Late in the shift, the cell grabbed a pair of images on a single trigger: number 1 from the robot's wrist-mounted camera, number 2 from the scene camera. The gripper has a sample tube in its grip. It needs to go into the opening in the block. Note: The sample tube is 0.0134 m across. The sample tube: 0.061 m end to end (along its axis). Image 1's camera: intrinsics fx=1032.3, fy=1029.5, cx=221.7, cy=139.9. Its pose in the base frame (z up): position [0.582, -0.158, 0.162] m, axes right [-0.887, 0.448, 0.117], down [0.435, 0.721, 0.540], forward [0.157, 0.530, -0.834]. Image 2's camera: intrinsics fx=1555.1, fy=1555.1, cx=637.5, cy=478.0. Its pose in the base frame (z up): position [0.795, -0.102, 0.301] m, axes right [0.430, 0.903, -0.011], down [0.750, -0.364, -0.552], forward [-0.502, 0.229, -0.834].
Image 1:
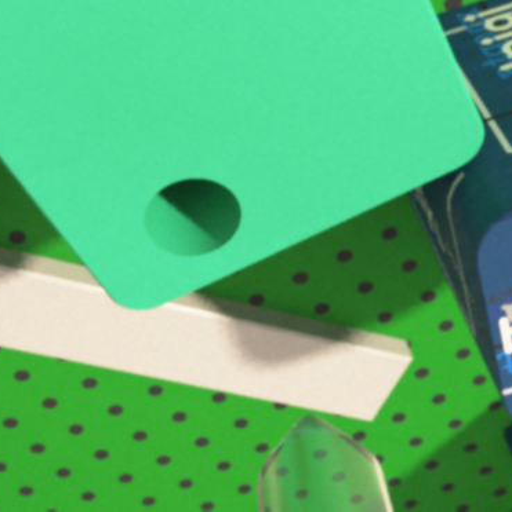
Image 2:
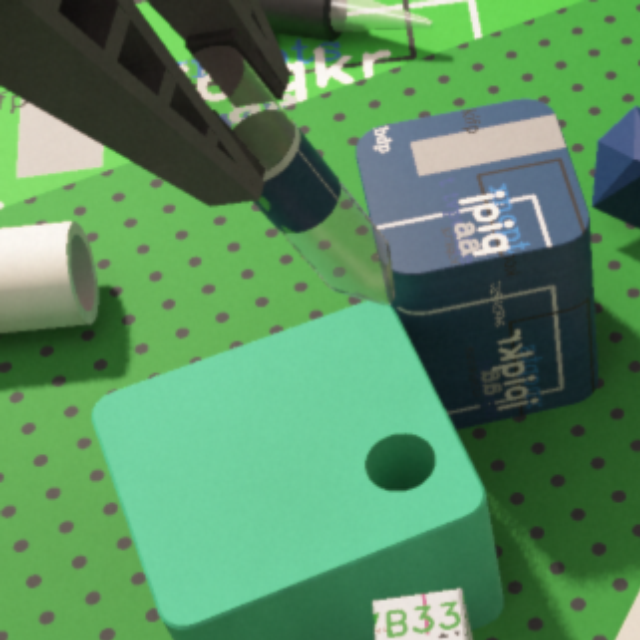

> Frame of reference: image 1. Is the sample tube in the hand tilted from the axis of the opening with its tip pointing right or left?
Right

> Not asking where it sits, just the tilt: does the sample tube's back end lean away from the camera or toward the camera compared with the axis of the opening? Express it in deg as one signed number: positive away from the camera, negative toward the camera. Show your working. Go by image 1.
If it were straight, the sample tube would be seen about 50° from end-on
It's seen about 31° from end-on
Its back end leans 50 - 31 = 19° toward the camera, so its tip points away from the camera
=> -19

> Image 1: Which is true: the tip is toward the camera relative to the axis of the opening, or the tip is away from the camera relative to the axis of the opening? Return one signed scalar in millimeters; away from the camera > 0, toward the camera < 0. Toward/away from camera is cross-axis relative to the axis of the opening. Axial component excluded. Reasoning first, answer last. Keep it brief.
Image 1: tip at (310, 427), opening at (192, 218)
Image 2: tip at (386, 297), opening at (400, 462)
Let g be the gap along the axis, d the offset away from image 1's camera, and s the offset to the right in image 1
s ≈ 9.6 mm
In image 1 it looks 26.2 mm out along the axis: 0.61 g + 0.79 d - 0.04 s = 26.2
In image 2 it looks 4.7 mm across the axis (right is positive): 0.99 d + 0.14 s = 4.7
Solving: g = 39.2 mm, d = 3.4 mm
=> 3.4
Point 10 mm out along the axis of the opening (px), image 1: (199, 261)
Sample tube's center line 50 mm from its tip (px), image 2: (243, 127)
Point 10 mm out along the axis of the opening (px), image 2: (393, 433)
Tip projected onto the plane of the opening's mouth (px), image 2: (414, 421)
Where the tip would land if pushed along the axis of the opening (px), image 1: (260, 223)
